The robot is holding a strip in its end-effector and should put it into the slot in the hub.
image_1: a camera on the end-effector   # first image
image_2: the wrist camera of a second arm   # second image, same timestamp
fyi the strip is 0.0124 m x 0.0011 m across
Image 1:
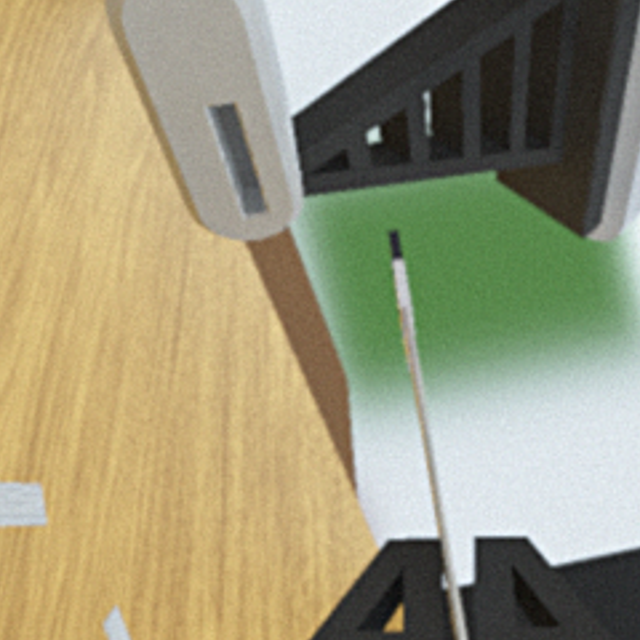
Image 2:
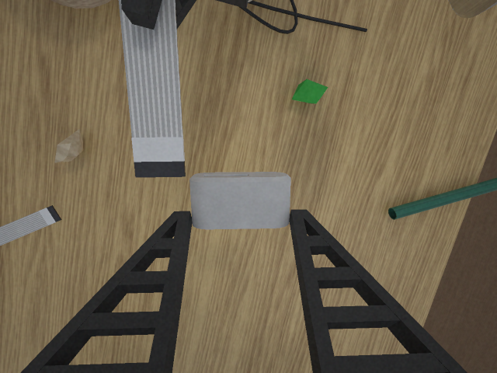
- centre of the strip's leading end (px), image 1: x=397, y=268
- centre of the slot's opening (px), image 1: x=240, y=165
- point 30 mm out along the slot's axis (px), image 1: x=272, y=441
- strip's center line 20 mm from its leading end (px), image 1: x=424, y=424
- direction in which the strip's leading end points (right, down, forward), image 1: [-0.18, -0.87, 0.47]
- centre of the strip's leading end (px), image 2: x=160, y=176
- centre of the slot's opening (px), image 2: x=226, y=175
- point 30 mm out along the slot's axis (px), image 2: x=223, y=71
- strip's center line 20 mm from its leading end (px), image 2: x=154, y=95
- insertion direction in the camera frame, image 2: [0.00, 0.97, 0.23]
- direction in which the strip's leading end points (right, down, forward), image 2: [0.01, 0.98, 0.19]
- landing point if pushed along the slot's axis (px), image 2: x=161, y=185
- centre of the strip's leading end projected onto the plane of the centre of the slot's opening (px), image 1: x=394, y=253

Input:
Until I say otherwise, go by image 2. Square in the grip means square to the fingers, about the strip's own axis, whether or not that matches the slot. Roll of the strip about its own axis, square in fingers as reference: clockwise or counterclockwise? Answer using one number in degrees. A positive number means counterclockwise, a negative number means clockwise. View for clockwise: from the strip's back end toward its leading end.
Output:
1

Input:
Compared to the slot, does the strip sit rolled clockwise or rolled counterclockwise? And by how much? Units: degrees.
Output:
0 deg

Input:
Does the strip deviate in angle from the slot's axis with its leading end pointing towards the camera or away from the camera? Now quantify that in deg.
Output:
2 deg towards

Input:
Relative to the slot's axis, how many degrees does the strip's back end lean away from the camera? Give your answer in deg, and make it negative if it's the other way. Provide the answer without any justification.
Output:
2

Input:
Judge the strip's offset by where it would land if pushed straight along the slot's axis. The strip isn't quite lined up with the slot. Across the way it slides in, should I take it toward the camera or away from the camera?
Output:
away

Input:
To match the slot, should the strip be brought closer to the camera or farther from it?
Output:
Farther

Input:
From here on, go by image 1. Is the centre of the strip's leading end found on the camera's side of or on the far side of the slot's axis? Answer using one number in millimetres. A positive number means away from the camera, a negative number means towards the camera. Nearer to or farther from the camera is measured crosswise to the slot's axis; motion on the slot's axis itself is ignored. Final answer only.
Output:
15.5

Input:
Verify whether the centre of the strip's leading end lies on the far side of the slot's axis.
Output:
yes
